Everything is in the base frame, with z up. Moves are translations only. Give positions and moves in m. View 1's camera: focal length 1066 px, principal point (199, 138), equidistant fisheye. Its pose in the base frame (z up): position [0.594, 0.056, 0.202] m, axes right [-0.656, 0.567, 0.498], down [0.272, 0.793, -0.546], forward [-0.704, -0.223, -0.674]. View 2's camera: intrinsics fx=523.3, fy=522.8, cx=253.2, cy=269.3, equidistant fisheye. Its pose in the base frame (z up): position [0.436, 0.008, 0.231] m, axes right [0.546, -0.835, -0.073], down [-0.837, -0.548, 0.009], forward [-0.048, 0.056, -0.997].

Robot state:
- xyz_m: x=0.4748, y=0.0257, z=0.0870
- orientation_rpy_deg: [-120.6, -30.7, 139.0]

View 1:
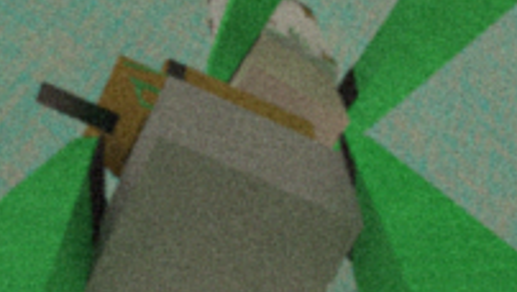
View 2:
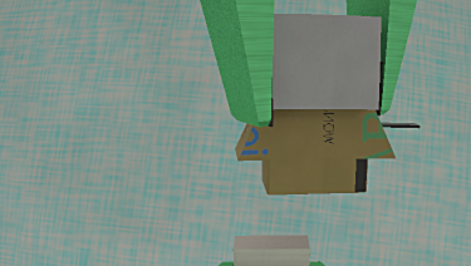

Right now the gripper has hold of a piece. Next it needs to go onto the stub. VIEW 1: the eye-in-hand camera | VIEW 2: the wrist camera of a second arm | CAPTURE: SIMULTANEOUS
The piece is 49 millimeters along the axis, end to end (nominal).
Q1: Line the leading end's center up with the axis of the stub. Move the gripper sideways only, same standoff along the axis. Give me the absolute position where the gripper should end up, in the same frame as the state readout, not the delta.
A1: x=0.4663, y=0.0345, z=0.0919
